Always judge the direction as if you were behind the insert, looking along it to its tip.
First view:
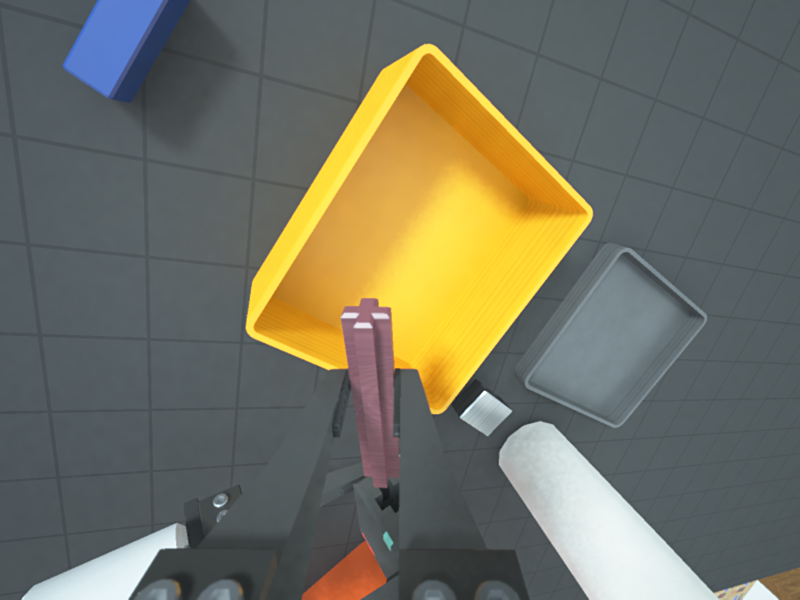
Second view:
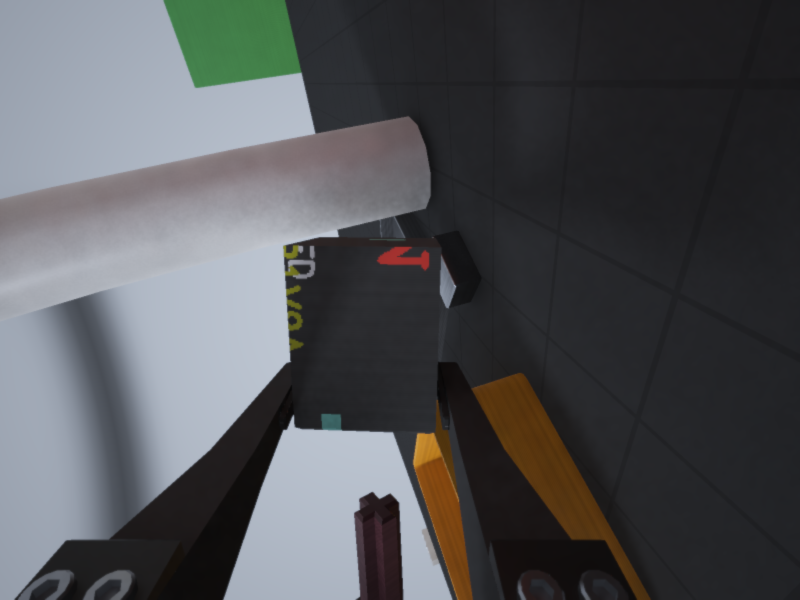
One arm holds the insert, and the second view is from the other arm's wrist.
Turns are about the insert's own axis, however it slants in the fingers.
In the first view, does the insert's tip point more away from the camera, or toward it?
away
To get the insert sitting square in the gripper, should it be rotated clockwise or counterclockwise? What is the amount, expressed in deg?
counterclockwise, 4°
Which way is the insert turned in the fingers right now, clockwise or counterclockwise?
clockwise
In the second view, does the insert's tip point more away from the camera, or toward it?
toward
